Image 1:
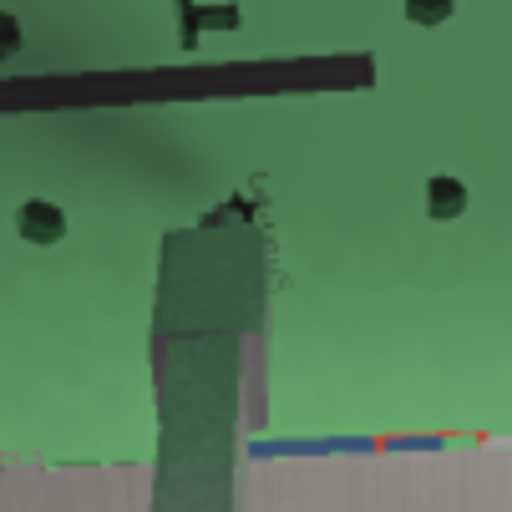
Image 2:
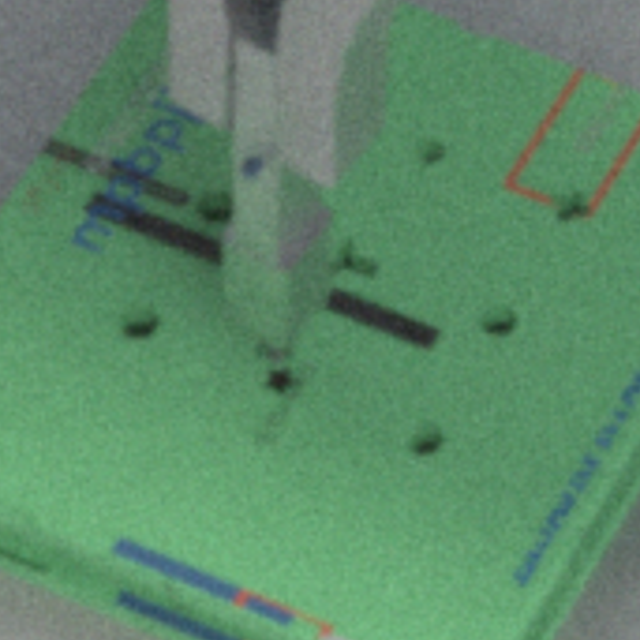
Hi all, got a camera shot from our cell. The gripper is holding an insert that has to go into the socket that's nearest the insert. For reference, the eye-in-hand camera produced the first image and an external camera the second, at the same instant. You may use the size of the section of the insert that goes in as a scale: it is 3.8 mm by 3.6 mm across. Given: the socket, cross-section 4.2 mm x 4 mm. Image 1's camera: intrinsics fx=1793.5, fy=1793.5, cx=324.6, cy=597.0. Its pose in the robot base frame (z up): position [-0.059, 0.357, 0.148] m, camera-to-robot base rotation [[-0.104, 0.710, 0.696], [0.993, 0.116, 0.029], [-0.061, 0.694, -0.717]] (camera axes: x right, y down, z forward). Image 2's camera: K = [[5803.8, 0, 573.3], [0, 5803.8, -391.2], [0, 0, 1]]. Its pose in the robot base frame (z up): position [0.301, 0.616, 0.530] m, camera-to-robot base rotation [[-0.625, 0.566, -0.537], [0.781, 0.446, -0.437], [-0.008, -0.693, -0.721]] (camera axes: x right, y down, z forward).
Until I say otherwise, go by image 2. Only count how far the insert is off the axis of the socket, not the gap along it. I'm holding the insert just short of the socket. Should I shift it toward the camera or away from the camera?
I should shift it toward the camera.

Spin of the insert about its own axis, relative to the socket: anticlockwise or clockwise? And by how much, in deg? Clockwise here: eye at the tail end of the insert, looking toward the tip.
Hard to tell from this view: somewhere between 10° clockwise and 19° anticlockwise. A closer look or another angle would help.

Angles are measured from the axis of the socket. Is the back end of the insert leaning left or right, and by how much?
Right, 3°

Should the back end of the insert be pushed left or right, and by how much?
Left, 3°

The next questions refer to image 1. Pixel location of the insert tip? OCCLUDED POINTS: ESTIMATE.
[222, 219]

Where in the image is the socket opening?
[238, 210]

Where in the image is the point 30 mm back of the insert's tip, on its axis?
[205, 437]

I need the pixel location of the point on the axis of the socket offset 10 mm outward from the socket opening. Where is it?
[227, 275]

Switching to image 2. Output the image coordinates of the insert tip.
[275, 353]

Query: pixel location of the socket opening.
[279, 380]

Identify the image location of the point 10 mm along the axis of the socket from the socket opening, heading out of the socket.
[275, 325]

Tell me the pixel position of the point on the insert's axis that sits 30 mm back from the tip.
[278, 188]

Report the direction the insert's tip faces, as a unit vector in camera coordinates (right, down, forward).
[-0.05, 0.67, 0.74]

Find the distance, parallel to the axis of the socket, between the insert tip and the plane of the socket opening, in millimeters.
3.0 mm

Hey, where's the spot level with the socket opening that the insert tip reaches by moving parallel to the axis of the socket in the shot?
[277, 369]

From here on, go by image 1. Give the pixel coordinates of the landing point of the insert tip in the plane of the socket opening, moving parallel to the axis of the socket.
[226, 200]
